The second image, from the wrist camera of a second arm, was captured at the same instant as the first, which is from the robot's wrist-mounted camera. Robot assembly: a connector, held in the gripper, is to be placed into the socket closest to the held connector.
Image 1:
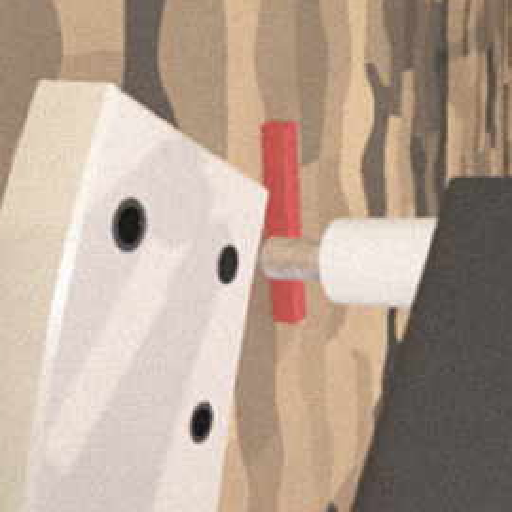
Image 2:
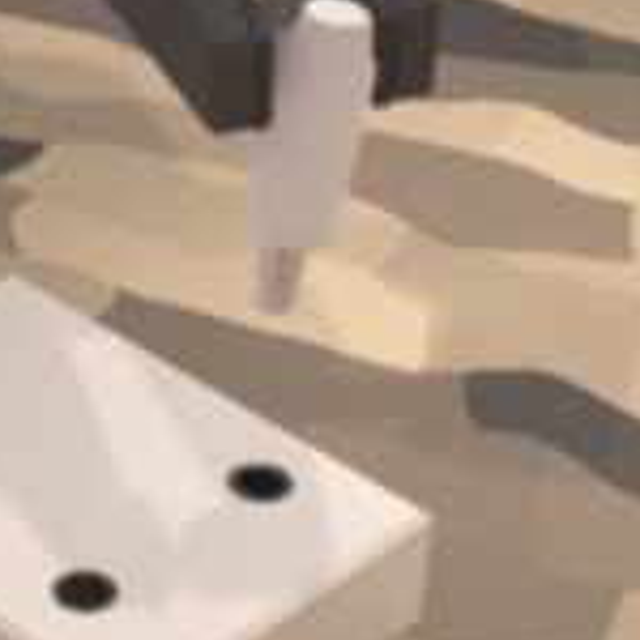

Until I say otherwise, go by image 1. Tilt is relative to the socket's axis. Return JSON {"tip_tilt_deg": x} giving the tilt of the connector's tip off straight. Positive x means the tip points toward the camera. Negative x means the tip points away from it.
{"tip_tilt_deg": -6}

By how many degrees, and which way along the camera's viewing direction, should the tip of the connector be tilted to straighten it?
6° toward the camera

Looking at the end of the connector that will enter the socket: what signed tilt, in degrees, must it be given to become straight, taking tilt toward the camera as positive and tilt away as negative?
6°

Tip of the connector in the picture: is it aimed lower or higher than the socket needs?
lower

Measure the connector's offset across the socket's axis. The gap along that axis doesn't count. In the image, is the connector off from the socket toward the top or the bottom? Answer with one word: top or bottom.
bottom

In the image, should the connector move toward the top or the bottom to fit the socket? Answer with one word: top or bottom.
top
